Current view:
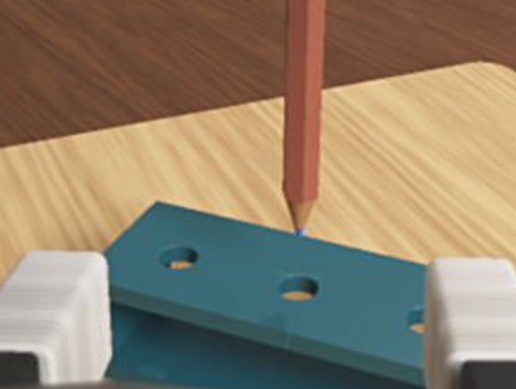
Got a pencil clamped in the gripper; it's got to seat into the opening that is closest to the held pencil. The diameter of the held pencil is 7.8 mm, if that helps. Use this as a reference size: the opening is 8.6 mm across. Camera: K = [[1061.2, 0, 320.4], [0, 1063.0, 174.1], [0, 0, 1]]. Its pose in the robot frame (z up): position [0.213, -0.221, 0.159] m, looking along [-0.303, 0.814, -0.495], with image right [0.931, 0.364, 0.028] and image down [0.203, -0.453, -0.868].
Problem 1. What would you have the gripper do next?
It's lined up and straight, so slide it straight in.
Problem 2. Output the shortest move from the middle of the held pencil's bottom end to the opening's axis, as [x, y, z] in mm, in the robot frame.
[-0.1, 0.0, 0.0]
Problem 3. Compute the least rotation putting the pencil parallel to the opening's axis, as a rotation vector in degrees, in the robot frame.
[1, 0, 0]
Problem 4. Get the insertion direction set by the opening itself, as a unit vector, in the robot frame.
[0.00, 0.00, -1.00]
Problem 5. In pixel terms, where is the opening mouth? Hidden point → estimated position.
[297, 287]
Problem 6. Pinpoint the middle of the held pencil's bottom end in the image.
[299, 235]
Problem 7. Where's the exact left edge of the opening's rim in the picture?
[277, 286]
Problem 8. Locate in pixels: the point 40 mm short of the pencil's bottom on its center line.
[303, 54]
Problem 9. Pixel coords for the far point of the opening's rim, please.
[297, 275]
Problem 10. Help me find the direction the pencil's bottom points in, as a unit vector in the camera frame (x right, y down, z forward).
[-0.03, 0.88, 0.47]
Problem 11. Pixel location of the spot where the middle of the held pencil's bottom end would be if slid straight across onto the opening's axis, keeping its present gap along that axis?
[298, 235]
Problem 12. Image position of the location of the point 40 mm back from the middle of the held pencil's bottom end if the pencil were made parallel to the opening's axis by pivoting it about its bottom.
[303, 56]
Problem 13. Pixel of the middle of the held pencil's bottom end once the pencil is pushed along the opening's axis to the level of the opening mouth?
[298, 287]
